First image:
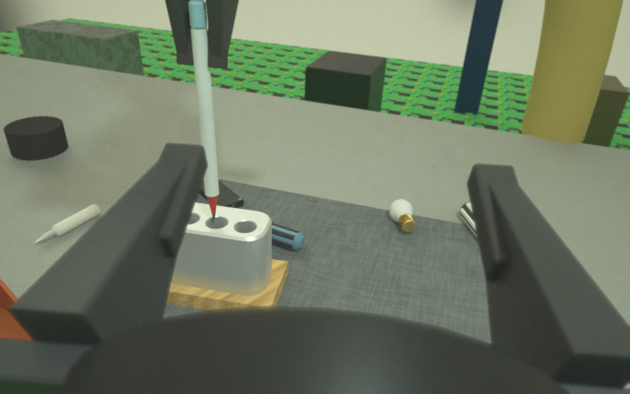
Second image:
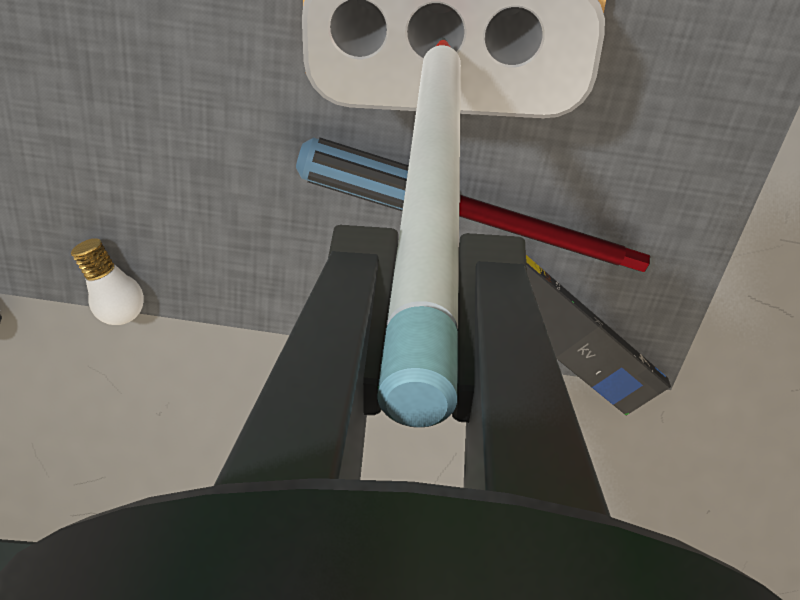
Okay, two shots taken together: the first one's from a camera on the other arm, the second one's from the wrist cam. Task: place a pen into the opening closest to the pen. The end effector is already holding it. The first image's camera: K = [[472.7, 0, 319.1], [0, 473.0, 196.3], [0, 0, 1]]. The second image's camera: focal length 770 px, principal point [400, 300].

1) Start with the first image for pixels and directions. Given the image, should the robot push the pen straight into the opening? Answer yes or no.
Yes. It's lined up and straight, so slide it straight in.
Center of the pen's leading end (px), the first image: [214, 219]
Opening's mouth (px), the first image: [216, 222]
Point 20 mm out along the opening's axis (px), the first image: [214, 195]
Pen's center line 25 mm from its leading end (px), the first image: [211, 185]
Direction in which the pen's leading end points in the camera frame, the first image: [-0.05, 0.86, 0.51]
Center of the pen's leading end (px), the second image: [443, 39]
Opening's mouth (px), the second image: [435, 33]
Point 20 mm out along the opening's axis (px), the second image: [433, 59]
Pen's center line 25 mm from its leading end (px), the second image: [441, 73]
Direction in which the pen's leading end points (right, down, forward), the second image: [0.07, -0.57, 0.82]
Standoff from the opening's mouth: 1.5 mm
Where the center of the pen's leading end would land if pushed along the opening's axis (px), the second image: [443, 37]
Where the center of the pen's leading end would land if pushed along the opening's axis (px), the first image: [214, 221]
